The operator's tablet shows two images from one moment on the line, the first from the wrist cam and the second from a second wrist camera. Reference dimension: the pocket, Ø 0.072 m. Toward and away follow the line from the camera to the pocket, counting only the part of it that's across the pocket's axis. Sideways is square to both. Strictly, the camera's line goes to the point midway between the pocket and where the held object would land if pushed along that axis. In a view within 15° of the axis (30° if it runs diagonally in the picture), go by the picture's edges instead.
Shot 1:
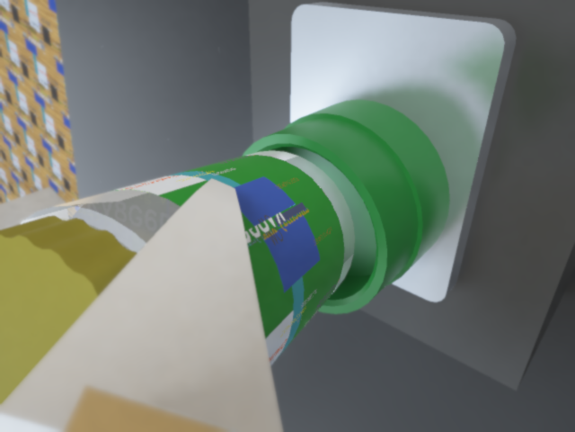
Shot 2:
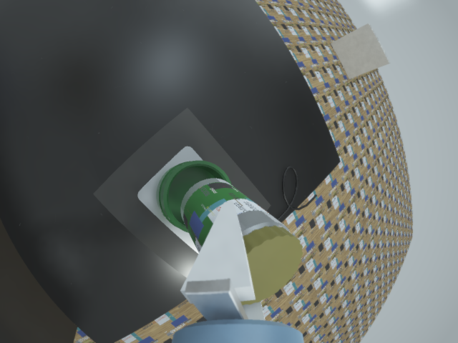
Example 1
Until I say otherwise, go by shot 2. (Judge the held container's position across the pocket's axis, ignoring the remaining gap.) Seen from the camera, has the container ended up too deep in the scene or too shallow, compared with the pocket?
Too deep
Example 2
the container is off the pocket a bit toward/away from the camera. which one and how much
away, 6 mm
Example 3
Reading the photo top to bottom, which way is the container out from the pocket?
Toward the bottom
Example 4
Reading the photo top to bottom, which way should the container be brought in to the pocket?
Toward the top
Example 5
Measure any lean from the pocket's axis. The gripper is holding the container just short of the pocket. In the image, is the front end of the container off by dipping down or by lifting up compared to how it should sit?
up
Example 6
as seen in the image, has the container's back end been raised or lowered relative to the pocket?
it's been lowered.
